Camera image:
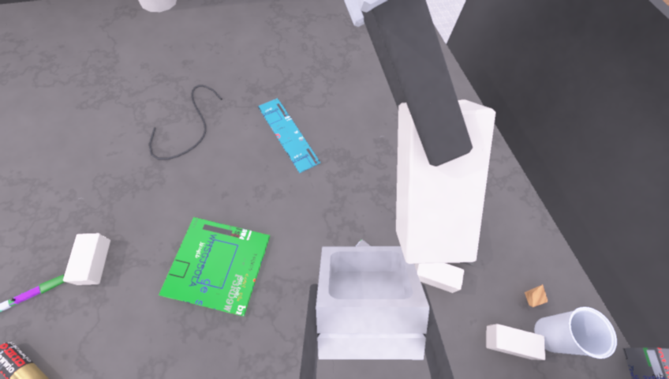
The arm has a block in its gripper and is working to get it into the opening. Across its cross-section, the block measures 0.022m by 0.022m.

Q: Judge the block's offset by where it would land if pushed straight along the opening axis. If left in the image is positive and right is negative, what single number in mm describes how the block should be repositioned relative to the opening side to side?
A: +21.5 mm

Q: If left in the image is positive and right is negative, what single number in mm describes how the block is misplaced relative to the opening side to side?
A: -21.5 mm

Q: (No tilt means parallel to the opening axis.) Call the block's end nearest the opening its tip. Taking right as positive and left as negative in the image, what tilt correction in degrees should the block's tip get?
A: -2°
